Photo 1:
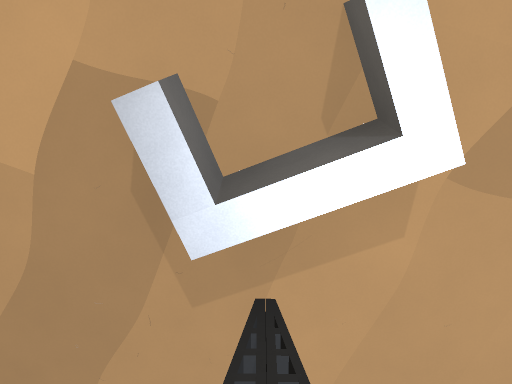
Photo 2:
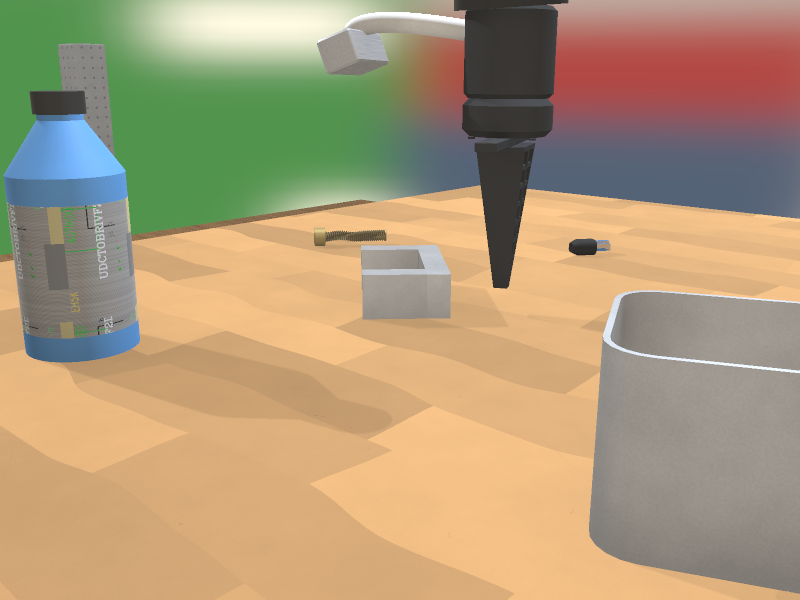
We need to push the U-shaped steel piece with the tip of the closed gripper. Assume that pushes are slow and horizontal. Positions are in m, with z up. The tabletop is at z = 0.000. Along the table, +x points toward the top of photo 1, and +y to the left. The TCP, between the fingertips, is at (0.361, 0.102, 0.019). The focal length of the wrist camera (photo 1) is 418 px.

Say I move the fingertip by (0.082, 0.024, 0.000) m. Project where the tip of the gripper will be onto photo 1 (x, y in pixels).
(197, 111)

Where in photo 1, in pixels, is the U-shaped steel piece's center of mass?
(296, 143)

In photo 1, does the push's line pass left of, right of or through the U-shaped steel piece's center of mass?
Left of it

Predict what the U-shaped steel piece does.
It slides, and turns clockwise by about 40° (seen from above).

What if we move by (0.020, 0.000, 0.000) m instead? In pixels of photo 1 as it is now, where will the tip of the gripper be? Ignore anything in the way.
(265, 265)
